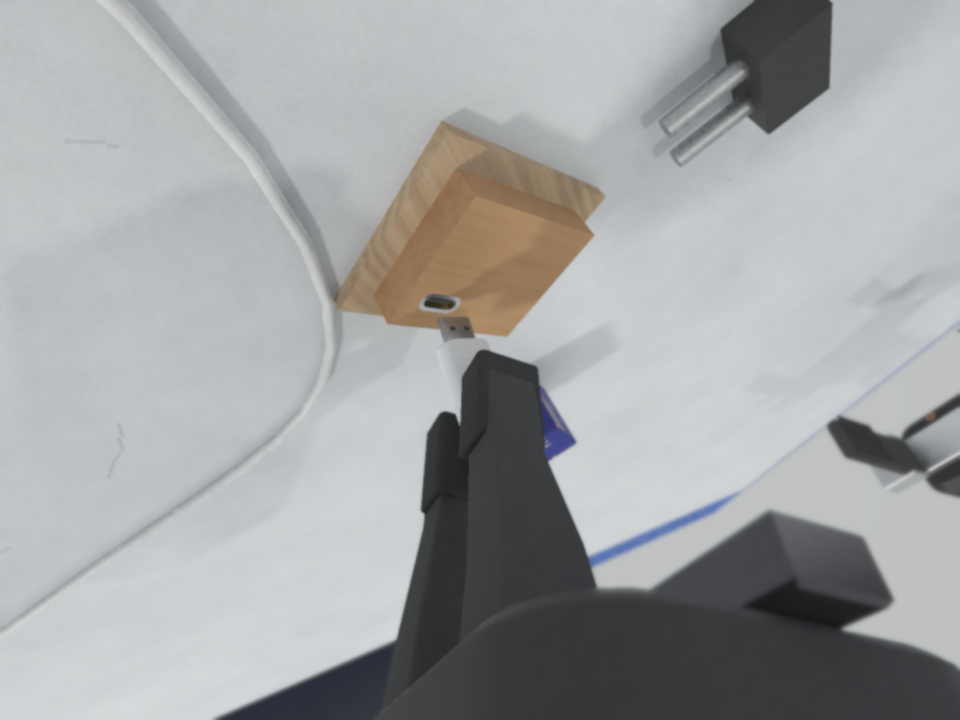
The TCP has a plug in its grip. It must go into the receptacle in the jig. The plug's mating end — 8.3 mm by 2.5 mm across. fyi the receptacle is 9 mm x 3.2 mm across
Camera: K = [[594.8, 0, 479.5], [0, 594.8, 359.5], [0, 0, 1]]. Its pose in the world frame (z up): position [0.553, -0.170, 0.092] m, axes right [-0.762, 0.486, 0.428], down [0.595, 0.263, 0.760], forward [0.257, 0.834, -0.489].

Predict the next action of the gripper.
Swing the plug's rear end 9° right and 8° toward the camera, pivoting on its leading end. Roll it 11° clockwise, as seen from its rear end. Shift the plug 0.9 mm left and 2.3 mm toward the camera. Then guide it straight in.
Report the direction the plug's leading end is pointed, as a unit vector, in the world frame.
[-0.20, -0.08, -0.98]
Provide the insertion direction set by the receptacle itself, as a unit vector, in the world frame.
[0.00, 0.00, -1.00]
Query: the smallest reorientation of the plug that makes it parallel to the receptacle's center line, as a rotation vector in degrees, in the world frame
[4, -11, 0]
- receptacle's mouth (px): (440,303)
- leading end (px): (452,318)
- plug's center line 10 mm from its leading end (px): (465,357)
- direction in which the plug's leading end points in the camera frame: [-0.31, -0.88, 0.37]
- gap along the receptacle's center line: 3.7 mm
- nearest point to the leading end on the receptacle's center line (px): (446,315)
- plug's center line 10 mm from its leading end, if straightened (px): (471,351)
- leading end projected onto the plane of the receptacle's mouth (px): (446,307)
